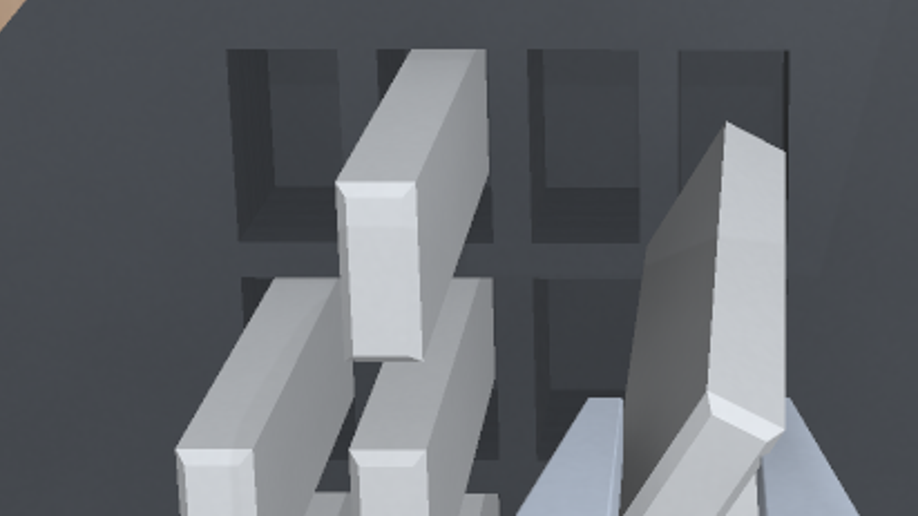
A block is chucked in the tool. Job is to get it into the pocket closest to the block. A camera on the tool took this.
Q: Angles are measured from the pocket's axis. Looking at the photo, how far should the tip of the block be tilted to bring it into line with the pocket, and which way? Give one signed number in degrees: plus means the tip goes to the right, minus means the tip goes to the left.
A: -2°
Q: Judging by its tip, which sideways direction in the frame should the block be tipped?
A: Left
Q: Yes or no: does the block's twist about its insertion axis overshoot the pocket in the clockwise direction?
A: Yes
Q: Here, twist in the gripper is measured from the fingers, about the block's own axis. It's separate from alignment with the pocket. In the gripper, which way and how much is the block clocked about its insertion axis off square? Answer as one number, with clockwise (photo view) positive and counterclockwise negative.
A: 29°
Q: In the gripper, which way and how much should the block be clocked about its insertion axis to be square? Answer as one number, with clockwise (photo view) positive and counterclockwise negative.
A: -29°
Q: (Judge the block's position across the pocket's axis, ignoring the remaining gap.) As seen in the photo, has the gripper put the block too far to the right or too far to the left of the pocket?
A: It has put it too far to the left.
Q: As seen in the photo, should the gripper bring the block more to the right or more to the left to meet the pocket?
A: It should bring it more to the right.
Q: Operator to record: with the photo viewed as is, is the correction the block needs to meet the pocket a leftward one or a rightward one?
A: Rightward
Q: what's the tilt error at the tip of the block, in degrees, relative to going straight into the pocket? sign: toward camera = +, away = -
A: +7°
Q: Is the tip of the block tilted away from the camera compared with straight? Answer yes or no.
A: no
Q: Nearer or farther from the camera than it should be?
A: farther
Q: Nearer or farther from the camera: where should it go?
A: nearer
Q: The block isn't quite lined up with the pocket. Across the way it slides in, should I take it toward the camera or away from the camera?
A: toward
